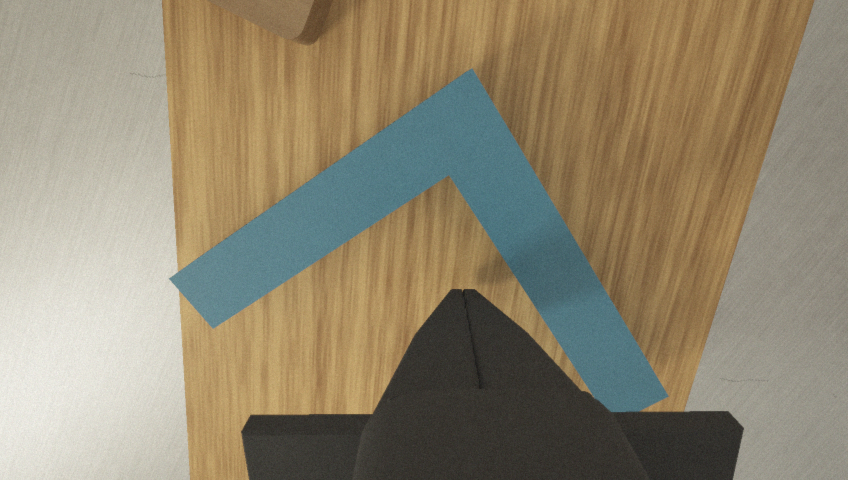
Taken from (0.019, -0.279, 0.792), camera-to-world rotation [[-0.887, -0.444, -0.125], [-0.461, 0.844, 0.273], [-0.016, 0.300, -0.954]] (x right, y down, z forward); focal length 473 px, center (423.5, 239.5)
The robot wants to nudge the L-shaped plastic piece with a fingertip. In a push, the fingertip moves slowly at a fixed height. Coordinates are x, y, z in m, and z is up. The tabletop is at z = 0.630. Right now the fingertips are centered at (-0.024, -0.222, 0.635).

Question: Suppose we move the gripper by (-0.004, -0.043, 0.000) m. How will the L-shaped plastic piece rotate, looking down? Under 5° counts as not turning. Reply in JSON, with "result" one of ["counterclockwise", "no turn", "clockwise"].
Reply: {"result": "counterclockwise"}
